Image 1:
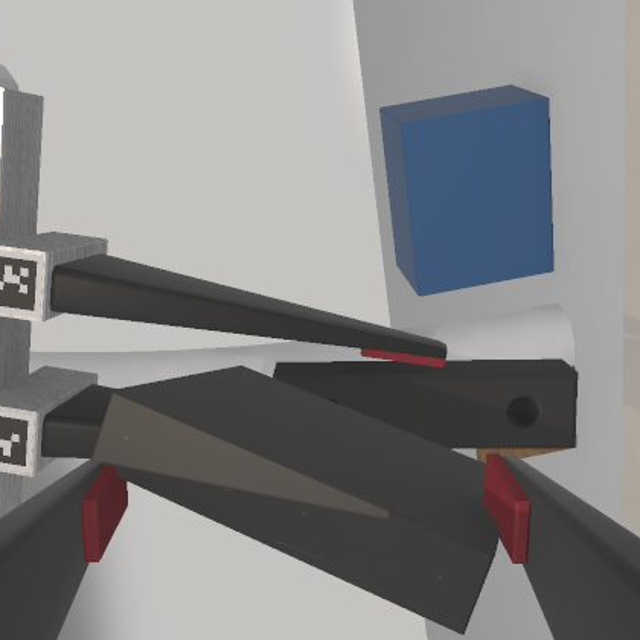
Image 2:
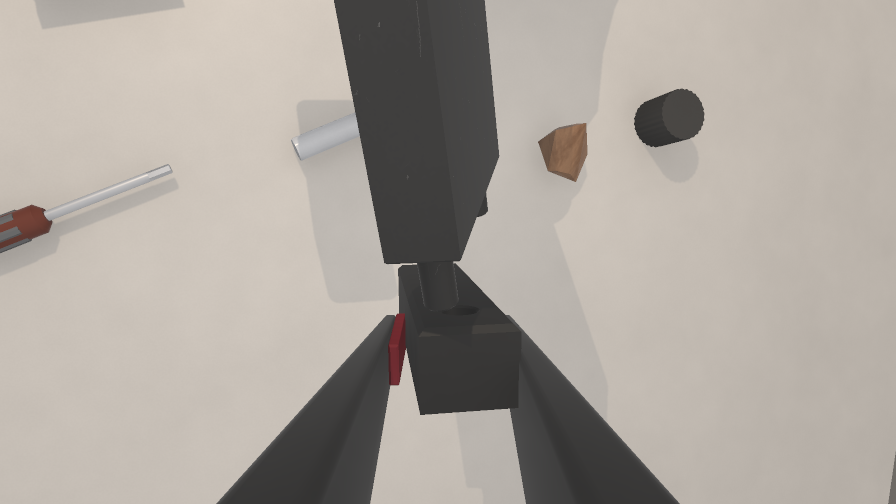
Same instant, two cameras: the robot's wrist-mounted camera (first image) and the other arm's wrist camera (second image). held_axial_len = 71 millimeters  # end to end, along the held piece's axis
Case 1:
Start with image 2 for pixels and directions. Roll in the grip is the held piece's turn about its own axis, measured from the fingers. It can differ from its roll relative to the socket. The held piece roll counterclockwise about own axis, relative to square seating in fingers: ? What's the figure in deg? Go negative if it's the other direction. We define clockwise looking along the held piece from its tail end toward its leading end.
-20
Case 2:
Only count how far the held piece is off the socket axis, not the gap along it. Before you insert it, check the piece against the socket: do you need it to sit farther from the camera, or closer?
Farther
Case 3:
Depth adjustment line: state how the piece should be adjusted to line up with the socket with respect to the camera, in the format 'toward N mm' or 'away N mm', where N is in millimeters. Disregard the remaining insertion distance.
away 12.4 mm
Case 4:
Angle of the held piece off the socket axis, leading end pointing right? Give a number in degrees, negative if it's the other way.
7
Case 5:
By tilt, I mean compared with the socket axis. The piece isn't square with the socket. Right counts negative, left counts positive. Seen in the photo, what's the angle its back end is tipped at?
7°
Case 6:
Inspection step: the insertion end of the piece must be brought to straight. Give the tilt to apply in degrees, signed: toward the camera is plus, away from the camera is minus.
15°
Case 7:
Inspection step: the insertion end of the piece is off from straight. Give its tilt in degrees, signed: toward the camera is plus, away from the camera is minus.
-15°
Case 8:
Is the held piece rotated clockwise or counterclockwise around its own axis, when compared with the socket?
Clockwise
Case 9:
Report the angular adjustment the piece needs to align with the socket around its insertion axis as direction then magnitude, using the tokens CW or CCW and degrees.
CCW 19
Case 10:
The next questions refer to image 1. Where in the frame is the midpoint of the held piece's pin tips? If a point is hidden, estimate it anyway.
(373, 436)
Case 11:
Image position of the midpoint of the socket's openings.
(425, 413)
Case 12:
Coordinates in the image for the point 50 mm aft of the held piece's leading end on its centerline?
(315, 479)
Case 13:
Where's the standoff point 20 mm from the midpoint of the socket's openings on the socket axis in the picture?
(434, 438)
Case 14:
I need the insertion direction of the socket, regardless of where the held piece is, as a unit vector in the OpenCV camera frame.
[0.04, -0.19, 0.98]
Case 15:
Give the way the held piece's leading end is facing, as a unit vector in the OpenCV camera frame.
[0.28, -0.03, 0.96]
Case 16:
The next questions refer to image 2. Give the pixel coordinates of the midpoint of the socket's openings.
(444, 287)
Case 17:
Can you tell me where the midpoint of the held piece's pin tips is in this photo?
(461, 251)
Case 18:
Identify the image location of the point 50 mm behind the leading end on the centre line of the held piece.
(429, 5)
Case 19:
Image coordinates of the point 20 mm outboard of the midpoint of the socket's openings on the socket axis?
(442, 205)
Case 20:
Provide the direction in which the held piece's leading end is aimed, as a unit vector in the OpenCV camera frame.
[0.13, 0.91, 0.40]
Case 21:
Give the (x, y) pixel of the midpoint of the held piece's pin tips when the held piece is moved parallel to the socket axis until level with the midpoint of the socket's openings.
(462, 298)
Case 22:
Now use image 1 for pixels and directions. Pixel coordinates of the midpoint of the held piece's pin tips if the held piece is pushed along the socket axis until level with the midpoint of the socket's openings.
(371, 423)
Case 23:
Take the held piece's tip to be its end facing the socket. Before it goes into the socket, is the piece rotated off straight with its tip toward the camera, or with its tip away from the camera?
It's rotated with its tip away from the camera.
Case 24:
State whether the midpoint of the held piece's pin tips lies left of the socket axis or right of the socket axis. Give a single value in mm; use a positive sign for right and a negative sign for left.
-13.1
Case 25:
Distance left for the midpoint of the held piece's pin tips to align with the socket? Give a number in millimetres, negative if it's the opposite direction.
-13.1
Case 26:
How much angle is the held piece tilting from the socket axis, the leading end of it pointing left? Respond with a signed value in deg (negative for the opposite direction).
-12
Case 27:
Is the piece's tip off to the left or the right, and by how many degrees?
The right, 12°
